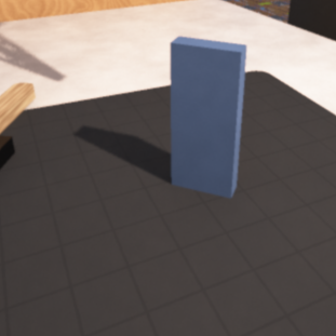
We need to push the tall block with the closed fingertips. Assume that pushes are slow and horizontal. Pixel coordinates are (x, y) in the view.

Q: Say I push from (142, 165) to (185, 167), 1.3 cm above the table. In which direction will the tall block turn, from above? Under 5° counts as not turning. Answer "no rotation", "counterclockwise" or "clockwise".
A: no rotation
